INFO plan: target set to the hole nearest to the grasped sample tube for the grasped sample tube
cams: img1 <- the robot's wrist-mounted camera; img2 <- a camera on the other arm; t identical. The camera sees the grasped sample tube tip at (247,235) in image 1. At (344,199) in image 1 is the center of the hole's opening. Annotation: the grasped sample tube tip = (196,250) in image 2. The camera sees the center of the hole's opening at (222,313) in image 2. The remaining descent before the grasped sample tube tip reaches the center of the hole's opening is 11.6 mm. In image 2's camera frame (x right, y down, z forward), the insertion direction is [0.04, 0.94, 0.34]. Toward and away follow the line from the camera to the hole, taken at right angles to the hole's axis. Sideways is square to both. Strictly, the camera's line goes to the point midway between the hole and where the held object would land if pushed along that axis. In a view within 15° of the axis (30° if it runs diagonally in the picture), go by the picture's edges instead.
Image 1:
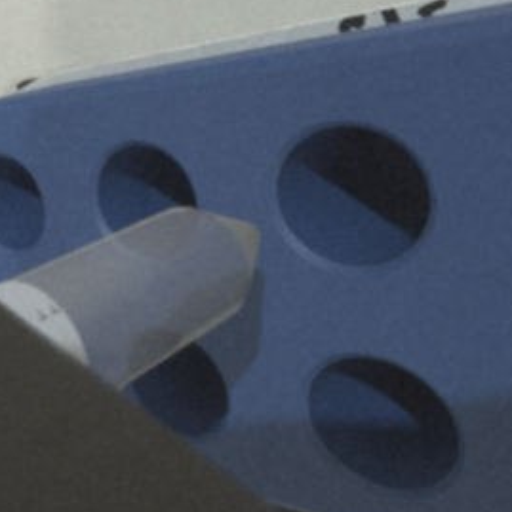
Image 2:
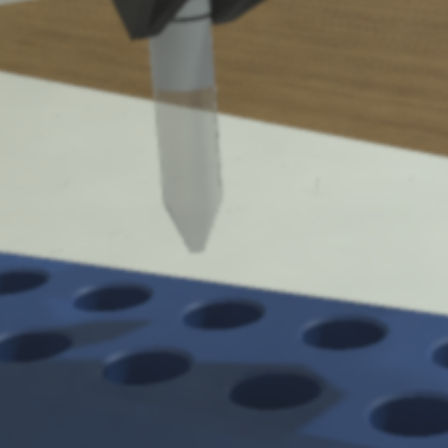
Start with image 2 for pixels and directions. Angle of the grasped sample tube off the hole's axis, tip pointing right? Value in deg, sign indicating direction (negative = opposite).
-0.1
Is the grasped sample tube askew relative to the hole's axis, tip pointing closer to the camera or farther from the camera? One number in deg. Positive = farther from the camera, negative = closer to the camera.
0.2
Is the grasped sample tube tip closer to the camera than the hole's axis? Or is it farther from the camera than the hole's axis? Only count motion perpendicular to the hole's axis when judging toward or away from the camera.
Farther
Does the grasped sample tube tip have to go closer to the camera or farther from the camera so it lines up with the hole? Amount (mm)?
Closer, 2 mm
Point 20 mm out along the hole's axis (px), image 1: (239,258)
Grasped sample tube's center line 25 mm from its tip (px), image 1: (75,328)
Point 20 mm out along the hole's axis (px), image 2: (214,206)
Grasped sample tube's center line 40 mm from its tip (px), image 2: (179,25)
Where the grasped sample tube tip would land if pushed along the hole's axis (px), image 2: (201,311)
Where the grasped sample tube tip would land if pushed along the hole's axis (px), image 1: (305,205)
